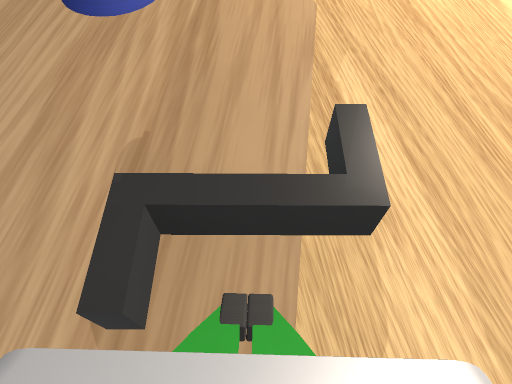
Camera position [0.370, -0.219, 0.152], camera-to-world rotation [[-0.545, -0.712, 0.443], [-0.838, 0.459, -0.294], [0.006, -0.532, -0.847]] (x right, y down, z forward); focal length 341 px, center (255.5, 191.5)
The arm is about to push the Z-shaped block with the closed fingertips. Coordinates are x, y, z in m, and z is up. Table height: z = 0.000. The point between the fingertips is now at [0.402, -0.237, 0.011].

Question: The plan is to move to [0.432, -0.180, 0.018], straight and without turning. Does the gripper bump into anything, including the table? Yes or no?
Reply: Yes

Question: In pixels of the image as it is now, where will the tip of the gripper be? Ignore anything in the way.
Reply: [78, 311]

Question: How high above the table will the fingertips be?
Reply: 0.018 m

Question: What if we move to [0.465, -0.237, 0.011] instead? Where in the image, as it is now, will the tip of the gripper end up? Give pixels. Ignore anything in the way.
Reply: [178, 190]

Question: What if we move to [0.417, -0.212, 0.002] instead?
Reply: [179, 308]
